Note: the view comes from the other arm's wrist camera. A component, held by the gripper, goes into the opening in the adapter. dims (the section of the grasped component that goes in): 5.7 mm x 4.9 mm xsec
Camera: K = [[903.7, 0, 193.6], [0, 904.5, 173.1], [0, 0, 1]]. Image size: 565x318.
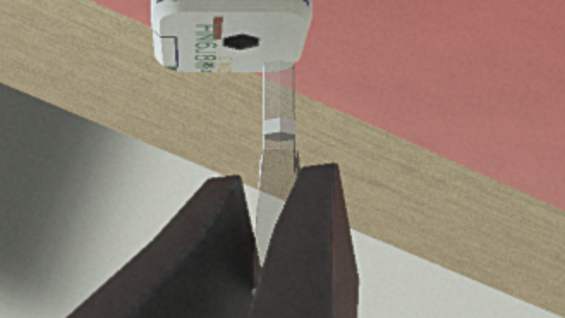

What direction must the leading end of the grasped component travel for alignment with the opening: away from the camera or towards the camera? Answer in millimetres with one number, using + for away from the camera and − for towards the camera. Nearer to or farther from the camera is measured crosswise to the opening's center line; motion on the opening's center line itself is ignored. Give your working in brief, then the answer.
Leading end at (278, 65), opening at (241, 42)
Gap along the axis ≈ 3.9 mm
Pushed straight in, it lands at (278, 44)
Its miss has a component of 3.2 px away from the camera
Scale that way ≈ 2.38 px/mm
Offset = 3.2 / 2.38 = 1.3 mm
So: -1.3
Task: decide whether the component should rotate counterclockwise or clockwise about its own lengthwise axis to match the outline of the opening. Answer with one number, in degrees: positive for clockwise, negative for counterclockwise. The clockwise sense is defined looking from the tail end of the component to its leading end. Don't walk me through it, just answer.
1
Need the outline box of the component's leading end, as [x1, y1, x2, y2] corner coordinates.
[263, 59, 294, 71]
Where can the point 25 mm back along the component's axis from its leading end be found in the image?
(279, 212)
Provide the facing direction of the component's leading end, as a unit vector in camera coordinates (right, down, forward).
[0.02, -0.97, 0.26]
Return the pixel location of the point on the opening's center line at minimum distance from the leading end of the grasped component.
(241, 63)
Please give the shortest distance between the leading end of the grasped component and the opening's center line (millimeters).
6.3 mm
